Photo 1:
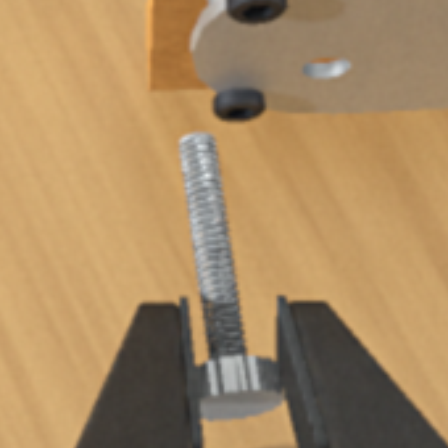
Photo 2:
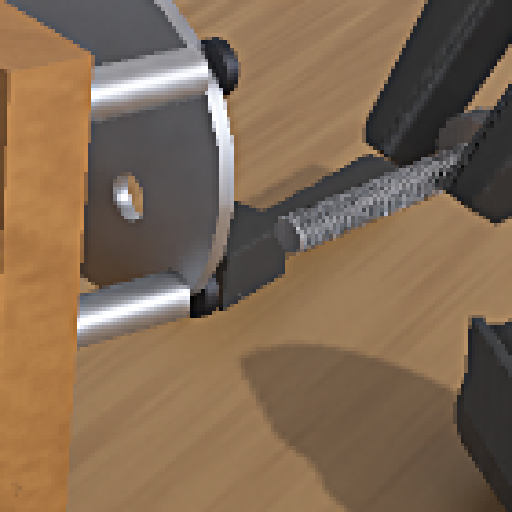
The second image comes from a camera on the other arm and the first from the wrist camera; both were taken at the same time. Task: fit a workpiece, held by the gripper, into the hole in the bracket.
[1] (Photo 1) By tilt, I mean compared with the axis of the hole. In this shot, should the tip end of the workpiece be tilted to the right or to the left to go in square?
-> It should be tilted to the right.
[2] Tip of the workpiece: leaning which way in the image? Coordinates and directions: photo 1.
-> Left
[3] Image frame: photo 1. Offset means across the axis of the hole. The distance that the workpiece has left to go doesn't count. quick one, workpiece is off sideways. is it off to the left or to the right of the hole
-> to the left
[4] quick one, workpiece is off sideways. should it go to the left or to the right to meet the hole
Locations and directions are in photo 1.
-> to the right
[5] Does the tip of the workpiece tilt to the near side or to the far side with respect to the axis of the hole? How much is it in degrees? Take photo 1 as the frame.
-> 4° to the far side
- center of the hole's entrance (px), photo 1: (326, 67)
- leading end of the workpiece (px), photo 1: (197, 140)
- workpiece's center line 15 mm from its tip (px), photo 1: (216, 275)
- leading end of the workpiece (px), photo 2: (288, 236)
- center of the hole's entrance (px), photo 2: (142, 193)
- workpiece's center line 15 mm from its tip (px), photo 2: (400, 189)
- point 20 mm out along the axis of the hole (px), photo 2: (297, 153)
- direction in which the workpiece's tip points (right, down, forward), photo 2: [-0.83, 0.29, -0.48]
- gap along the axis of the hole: 7.4 mm
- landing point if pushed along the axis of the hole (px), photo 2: (227, 253)
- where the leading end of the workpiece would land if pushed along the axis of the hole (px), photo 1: (192, 75)
